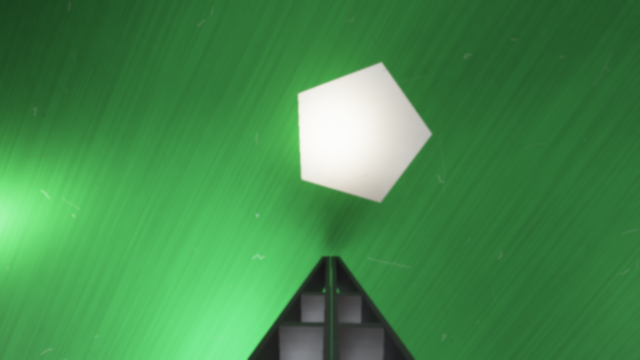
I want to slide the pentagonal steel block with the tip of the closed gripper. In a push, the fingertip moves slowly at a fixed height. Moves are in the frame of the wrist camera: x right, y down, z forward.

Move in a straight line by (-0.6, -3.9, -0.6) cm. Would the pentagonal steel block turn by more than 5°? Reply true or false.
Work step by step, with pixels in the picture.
The push goes from (330, 270) to (313, 162).
In the picture, it goes mostly up.
The center of mass is at (354, 135).
The push's line passes left of the center of mass.
Pushing up, left of the center of mass, turns it clockwise.
Answer: true
